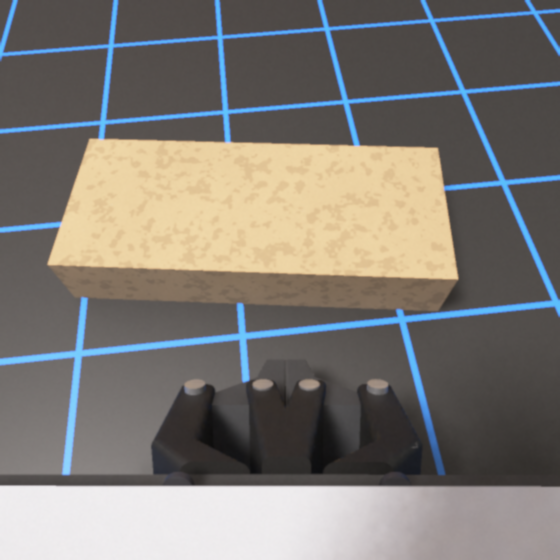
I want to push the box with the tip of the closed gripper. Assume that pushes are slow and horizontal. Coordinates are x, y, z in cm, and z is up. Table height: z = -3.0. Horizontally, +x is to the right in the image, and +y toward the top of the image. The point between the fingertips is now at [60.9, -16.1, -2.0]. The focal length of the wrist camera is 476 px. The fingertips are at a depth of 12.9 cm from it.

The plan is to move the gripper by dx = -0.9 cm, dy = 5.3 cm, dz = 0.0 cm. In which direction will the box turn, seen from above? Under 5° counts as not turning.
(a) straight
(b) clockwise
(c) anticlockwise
a

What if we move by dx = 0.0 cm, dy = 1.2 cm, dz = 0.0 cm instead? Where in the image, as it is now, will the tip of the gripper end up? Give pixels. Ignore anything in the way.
[285, 351]

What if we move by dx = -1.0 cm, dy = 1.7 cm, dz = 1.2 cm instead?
[248, 319]
